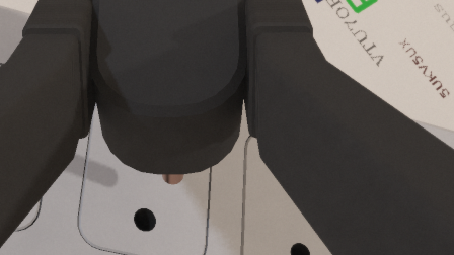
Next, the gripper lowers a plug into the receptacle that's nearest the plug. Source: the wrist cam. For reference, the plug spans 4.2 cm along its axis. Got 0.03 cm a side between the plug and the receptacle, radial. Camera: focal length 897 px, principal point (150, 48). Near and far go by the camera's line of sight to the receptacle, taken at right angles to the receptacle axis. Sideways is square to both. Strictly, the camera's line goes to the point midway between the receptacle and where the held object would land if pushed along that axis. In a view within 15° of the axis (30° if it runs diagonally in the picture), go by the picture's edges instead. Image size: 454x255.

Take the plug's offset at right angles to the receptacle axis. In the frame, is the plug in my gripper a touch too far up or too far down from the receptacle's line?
up
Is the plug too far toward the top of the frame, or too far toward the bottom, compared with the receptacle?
Too far toward the top
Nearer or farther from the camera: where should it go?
nearer
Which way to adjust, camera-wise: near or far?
Near.
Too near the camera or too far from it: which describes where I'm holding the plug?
Too far from it.
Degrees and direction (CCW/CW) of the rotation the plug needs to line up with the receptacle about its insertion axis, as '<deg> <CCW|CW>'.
4 CW
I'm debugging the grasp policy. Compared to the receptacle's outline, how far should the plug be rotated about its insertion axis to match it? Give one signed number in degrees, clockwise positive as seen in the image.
4°
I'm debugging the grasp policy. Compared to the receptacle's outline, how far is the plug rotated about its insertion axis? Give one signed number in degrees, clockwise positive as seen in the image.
-4°
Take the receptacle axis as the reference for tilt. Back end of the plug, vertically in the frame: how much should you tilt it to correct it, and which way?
19°, down
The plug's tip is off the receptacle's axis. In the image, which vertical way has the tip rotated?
Down
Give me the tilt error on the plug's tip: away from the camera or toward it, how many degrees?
Away from the camera, 14°
